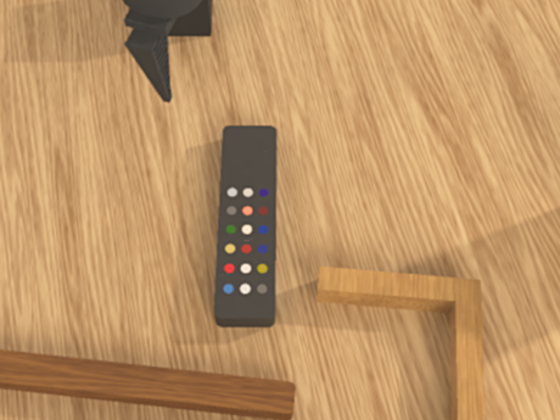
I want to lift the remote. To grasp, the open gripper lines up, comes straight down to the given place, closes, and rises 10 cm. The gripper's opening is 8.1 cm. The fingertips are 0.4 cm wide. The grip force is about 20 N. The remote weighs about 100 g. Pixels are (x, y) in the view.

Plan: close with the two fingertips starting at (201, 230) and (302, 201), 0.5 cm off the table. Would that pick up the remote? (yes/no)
yes
